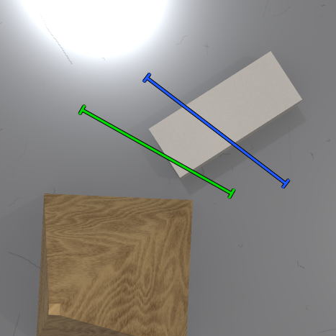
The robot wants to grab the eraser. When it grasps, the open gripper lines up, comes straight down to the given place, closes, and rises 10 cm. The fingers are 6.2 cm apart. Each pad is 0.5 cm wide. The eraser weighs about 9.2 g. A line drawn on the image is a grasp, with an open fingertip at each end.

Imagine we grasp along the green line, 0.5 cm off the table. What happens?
A finger catches its edge, and pushes it aside.
